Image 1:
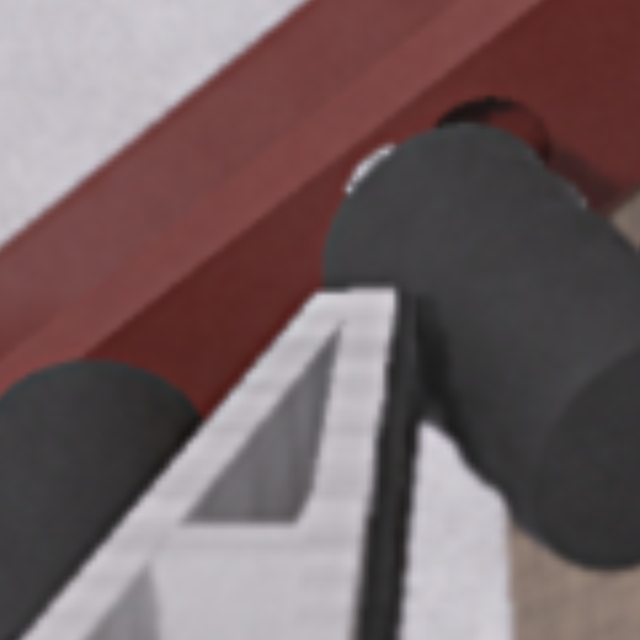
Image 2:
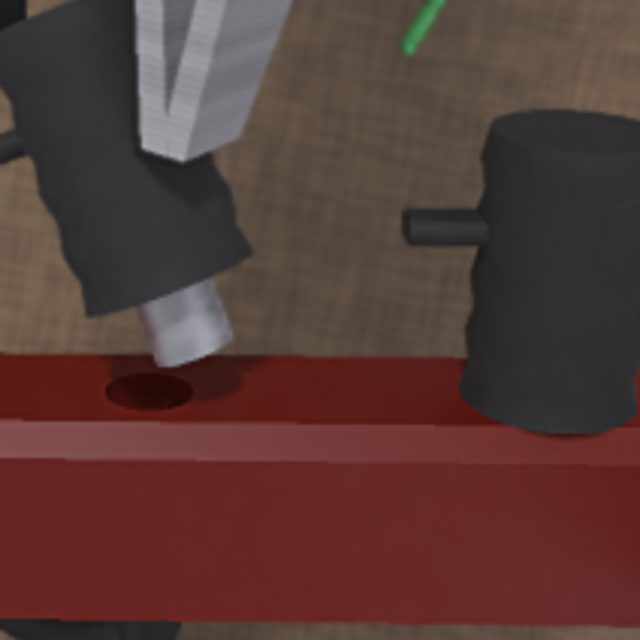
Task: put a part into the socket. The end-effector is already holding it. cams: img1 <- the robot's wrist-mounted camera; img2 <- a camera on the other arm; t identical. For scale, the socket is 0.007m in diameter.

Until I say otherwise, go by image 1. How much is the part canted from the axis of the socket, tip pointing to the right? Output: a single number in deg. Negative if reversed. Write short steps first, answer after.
Tip at (393, 193)
20 mm back along its center line: (579, 382)
If it were straight, that would be at (398, 437)
The difference has a component of 183.6 px to the right
At about 21.31 px/mm, that's 183.6 / 21.31 = 8.6 mm
Its tail end leans asin(8.6 / 20) = 25° that way, so its tip points to the left
So: -25
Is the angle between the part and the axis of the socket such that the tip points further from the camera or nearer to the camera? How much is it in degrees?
further, 3°
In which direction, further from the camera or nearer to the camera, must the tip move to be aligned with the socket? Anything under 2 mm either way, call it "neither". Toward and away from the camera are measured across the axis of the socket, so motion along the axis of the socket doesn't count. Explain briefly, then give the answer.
Image 1: tip at (393, 193), socket at (489, 150)
Image 2: tip at (196, 352), socket at (149, 391)
Let g be the gap along the axis, d the offset away from image 1's camera, and s the offset to the right in image 1
s ≈ -5.3 mm
In image 1 it looks 1.9 mm out along the axis: 0.55 g + 0.83 d + 0.03 s = 1.9
In image 2 it looks 2.9 mm out along the axis: 0.91 g + 0.33 d + 0.27 s = 2.9
Solving: g = 5.1 mm, d = -0.9 mm
So: neither
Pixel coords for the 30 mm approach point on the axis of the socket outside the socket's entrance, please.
(518, 516)
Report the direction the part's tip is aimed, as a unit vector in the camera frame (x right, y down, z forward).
[-0.48, -0.39, 0.79]
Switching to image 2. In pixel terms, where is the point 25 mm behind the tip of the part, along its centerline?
(73, 31)
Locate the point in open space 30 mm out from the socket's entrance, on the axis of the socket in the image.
(151, 4)
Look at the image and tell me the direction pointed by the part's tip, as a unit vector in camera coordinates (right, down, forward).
[0.36, 0.93, 0.10]
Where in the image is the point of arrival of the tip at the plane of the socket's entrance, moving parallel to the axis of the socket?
(194, 415)
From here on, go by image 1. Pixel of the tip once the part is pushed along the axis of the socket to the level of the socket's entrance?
(392, 140)
